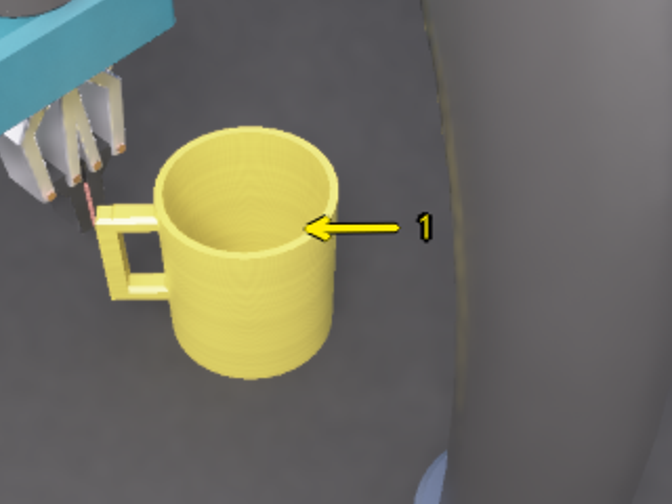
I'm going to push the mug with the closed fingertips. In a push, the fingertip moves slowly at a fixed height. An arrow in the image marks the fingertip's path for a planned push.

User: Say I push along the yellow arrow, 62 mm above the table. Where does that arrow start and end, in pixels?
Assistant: From [395, 227] to [309, 228]

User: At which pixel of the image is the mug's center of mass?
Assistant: [237, 265]

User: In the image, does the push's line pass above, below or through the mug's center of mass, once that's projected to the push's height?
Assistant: Through it

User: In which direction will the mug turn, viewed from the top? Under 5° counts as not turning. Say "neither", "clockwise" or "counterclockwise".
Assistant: neither
